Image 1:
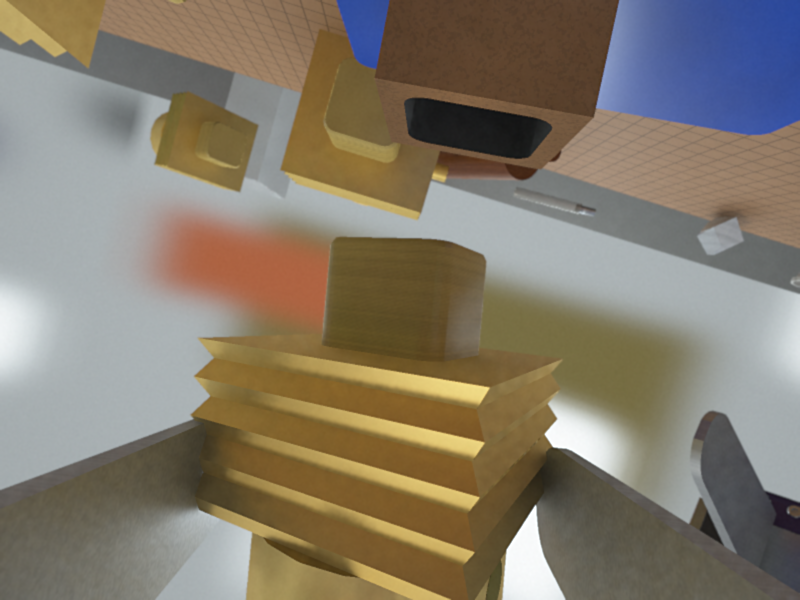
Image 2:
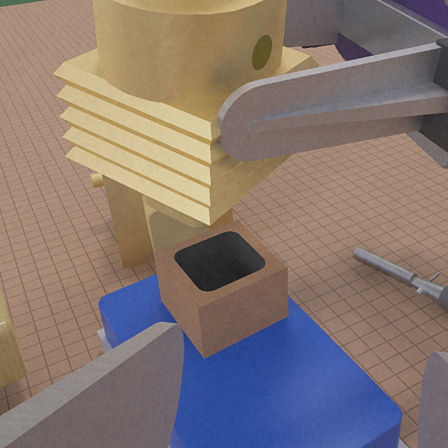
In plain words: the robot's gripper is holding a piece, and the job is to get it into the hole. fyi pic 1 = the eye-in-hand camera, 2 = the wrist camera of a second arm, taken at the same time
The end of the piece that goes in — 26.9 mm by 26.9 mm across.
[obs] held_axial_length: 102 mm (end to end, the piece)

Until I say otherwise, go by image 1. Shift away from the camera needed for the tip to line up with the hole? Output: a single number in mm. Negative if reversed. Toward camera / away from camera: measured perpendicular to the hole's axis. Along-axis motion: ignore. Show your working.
Image 1: tip at [411, 247], hole at [472, 132]
Image 2: tip at [194, 198], hole at [219, 259]
Let g be the gap along the axis, d the offset away from image 1's camera, and s the offset to the right in image 1
s ≈ -7.6 mm
In image 1 it looks 24.5 mm out along the axis: 0.95 g + 0.3 d + 0.01 s = 24.5
In image 2 it looks -6.7 mm across the axis (right is positive): -0.91 d + 0.42 s = -6.7
Solving: g = 24.7 mm, d = 3.9 mm
Answer: -3.9
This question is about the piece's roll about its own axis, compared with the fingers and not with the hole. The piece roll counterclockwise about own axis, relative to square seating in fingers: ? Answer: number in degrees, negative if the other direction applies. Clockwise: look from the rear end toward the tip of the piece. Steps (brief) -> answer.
Across its tip, its midline runs from [361, 245] to [469, 248]
Square in the fingers, that would run from [351, 241] to [472, 252]
So it's rolled about 27° counterclockwise
Answer: 27
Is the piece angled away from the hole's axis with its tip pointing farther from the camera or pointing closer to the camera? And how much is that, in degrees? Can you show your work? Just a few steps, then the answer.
Tip at [411, 247]
50 mm back along its center line: [390, 482]
If it were straight, that would be at [366, 473]
The difference has a component of 4.7 px closer to the camera
At about 1.98 px/mm, that's 4.7 / 1.98 = 2.4 mm
Its rear end leans asin(2.4 / 50) = 3° that way, so its tip points farther from the camera
Answer: farther, 3°
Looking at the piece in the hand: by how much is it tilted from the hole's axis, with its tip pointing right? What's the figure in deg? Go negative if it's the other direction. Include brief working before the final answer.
Tip at [411, 247]
50 mm back along its center line: [390, 482]
If it were straight, that would be at [366, 473]
The difference has a component of 25.5 px right
At about 4.67 px/mm, that's 25.5 / 4.67 = 5.5 mm
Its rear end leans asin(5.5 / 50) = 6° that way, so its tip points left
Answer: -6
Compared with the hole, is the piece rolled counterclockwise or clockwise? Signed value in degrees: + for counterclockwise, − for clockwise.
25
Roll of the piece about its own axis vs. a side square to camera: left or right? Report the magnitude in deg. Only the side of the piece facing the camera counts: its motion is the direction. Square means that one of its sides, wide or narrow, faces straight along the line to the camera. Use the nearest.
left, 27°
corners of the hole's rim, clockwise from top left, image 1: [402, 93], [558, 121], [526, 161], [408, 139]
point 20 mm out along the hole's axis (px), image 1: [452, 230]
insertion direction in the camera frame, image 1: [0.20, -0.98, -0.05]
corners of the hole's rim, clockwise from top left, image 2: [169, 254], [233, 228], [270, 265], [203, 295]
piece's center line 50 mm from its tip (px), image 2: [194, 71]
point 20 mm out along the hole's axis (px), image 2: [215, 215]
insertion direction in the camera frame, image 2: [-0.01, 0.85, 0.52]
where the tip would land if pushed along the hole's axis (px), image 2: [200, 252]
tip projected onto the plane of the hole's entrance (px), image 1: [435, 131]
